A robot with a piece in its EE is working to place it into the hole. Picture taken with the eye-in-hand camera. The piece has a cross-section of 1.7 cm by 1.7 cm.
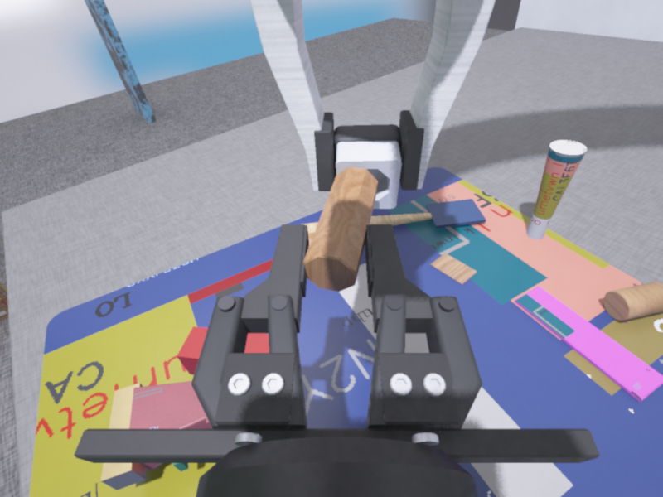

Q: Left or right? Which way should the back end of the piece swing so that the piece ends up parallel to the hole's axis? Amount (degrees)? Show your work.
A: Tip at [356, 184]
30 mm back along its center line: [341, 235]
If it were straight, that would be at [358, 239]
The difference has a component of 16.5 px left
At about 2.82 px/mm, that's 16.5 / 2.82 = 5.9 mm
Its back end leans asin(5.9 / 30) = 11° that way, so its tip points right
Answer: Right, 11°
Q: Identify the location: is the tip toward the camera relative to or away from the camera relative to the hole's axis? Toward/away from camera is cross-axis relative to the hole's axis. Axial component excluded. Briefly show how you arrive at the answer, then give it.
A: Tip at [356, 184], hole at [367, 186]
Gap along the axis ≈ 1.9 mm
Pushed straight in, it lands at [356, 181]
Its miss has a component of 5.3 px toward the camera
Scale that way ≈ 1.88 px/mm
Offset = 5.3 / 1.88 = 2.8 mm
Answer: Toward
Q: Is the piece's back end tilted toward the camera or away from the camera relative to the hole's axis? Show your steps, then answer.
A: Tip at [356, 184]
30 mm back along its center line: [341, 235]
If it were straight, that would be at [358, 239]
The difference has a component of 3.8 px toward the camera
At about 1.88 px/mm, that's 3.8 / 1.88 = 2.0 mm
Its back end leans asin(2.0 / 30) = 4° that way, so its tip points away from the camera
Answer: Toward
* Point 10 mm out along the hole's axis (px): [368, 202]
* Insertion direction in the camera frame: [0.02, -0.78, 0.63]
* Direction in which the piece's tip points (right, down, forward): [0.22, -0.72, 0.65]
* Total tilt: 12°
